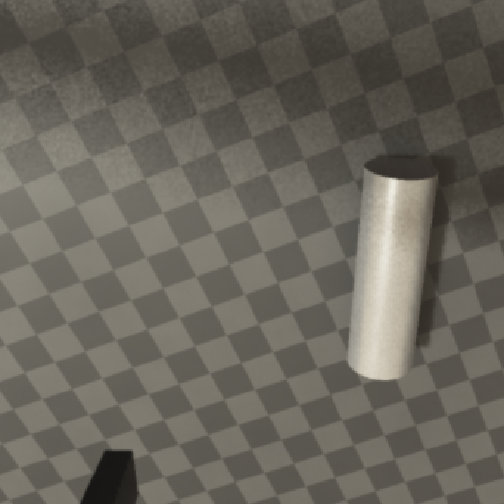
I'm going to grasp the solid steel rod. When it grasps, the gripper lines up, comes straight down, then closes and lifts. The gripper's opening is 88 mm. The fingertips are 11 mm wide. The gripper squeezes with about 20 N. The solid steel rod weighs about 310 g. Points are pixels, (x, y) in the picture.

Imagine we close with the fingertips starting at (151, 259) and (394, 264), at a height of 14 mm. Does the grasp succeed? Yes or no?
No
